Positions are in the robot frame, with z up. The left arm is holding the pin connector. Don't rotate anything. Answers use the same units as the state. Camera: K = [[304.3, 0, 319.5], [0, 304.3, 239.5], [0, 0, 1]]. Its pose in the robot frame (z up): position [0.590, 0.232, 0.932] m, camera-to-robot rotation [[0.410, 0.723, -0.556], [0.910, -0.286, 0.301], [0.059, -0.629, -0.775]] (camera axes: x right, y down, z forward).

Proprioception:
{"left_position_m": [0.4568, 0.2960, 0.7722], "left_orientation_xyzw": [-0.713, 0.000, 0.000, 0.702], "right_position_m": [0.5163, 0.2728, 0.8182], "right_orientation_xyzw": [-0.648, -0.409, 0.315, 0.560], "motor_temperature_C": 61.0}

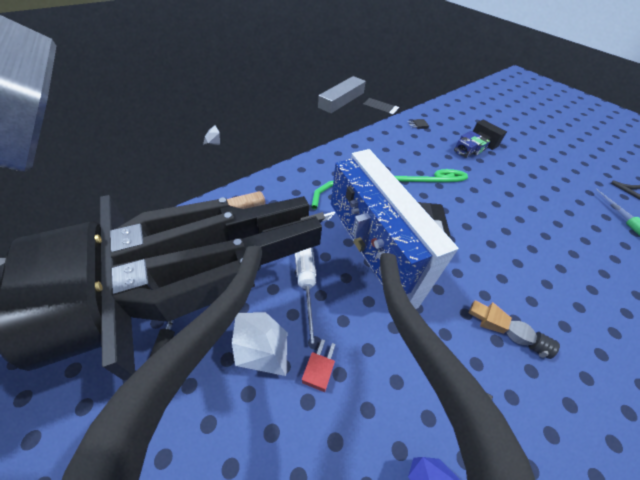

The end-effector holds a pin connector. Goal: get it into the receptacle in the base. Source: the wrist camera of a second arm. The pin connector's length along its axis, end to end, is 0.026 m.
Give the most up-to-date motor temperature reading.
61.0 C
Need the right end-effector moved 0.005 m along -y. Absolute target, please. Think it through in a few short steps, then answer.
Now at [0.5163, 0.2728, 0.8182]
Move by [0.0000, -0.0050, 0.0000]
x: 0.5163 + 0.0000 = 0.5163
y: 0.2728 - 0.0050 = 0.2678
z: 0.8182 + 0.0000 = 0.8182
=> [0.5163, 0.2678, 0.8182]
